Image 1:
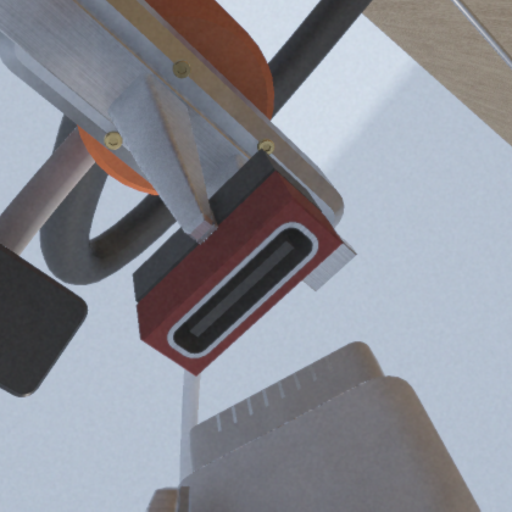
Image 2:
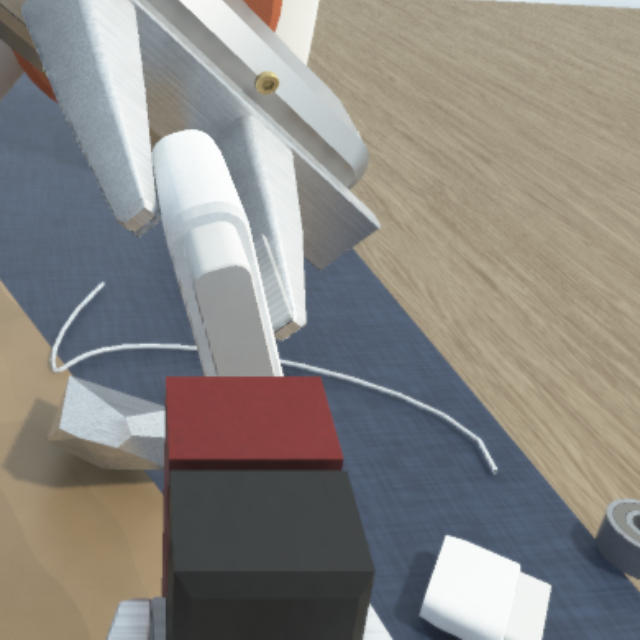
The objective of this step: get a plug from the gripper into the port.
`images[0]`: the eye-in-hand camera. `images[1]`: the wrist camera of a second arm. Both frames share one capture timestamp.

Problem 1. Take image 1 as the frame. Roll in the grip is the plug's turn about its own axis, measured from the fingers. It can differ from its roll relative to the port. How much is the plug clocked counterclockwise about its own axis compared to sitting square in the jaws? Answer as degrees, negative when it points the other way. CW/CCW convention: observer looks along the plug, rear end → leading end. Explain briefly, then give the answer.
Across its leading end, its midline runs from [195, 446] to [372, 351]
Square in the fingers, that would run from [180, 406] to [381, 393]
So it's rolled about 30° counterclockwise
=> 30
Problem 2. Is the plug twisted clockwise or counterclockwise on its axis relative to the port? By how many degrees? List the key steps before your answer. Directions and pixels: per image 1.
Across its leading end, its midline runs from [195, 446] to [372, 351]
Matched to the port, that would run from [210, 460] to [358, 335]
So it's rolled about 14° clockwise
=> 14 degrees clockwise
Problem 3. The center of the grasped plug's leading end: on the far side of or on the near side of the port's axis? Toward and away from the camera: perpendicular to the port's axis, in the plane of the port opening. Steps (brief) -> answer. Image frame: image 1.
Image 1: leading end at [282, 399], port at [241, 292]
Image 2: leading end at [243, 363], port at [232, 518]
Let g be the gap along the axis, d the offset away from image 1's camera, and s the offset to the right in image 1
s ≈ 0.0 mm
In image 1 it looks 17.6 mm out along the axis: 0.6 g + 0.8 d = 17.6
In image 2 it looks 3.8 mm across the axis (right is positive): 0.94 d + 0.33 s = 3.8
Solving: g = 23.9 mm, d = 4.0 mm
=> far side
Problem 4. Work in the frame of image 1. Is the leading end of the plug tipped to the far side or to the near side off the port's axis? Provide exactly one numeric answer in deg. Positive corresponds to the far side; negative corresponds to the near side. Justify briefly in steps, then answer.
If it were straight, the plug would be seen about 46° from end-on
It's seen about 42° from end-on
Its rear end leans 46 - 42 = 4° to the near side, so its leading end points to the far side
=> 4
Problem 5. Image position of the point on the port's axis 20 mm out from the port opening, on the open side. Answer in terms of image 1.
[269, 365]
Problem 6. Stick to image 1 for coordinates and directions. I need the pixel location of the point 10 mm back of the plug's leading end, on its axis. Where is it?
[295, 448]
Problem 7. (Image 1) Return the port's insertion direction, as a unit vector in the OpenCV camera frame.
[-0.18, -0.42, 0.89]
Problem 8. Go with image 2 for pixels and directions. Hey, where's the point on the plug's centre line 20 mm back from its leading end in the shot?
[217, 276]
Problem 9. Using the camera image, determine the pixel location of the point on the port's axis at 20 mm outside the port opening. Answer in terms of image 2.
[217, 394]
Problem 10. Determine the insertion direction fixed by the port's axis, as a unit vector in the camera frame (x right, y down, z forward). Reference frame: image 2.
[0.00, 0.47, -0.89]
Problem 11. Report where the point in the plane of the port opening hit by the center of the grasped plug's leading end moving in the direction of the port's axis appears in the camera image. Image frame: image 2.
[267, 506]
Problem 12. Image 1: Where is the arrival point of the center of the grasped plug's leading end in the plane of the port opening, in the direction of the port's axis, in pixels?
[248, 308]
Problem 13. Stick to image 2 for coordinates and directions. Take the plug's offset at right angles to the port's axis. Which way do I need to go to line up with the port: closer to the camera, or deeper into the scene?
Deeper into the scene.
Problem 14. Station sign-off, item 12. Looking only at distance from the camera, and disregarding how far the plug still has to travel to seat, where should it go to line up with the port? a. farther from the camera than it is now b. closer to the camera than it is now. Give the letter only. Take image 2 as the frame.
a
